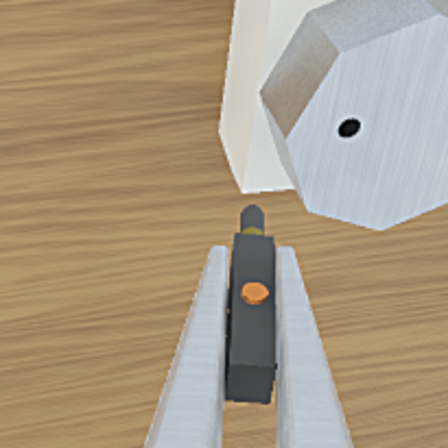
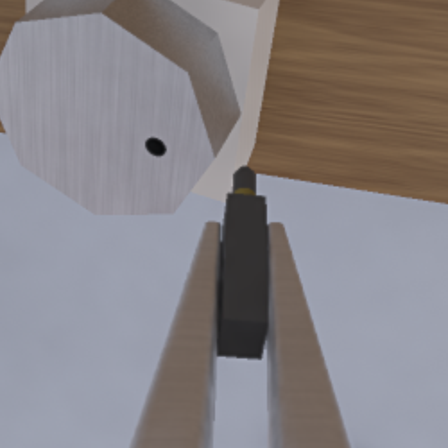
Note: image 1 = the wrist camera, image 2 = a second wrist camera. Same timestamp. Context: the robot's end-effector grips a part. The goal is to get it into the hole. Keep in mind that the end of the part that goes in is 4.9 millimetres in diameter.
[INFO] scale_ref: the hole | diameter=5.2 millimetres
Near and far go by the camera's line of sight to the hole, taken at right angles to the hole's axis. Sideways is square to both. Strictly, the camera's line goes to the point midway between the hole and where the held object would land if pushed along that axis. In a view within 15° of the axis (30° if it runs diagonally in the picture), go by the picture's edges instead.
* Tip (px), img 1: (252, 209)
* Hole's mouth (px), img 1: (349, 128)
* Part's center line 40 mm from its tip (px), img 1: (250, 363)
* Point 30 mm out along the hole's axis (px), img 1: (409, 214)
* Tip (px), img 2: (244, 171)
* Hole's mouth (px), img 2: (155, 147)
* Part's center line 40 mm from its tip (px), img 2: (242, 319)
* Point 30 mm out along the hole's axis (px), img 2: (97, 229)
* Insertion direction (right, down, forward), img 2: [0.30, -0.52, 0.80]
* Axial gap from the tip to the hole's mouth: 11.6 mm
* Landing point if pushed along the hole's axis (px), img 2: (261, 140)
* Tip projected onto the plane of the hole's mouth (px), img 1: (236, 176)
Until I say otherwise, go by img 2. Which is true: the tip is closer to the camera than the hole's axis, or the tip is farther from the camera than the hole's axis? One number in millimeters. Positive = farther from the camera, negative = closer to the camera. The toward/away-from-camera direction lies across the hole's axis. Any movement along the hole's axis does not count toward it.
-18.2
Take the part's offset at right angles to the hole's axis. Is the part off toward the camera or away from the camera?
toward the camera
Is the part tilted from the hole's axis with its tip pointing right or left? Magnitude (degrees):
Left, 16°
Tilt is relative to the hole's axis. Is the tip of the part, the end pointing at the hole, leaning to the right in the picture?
No
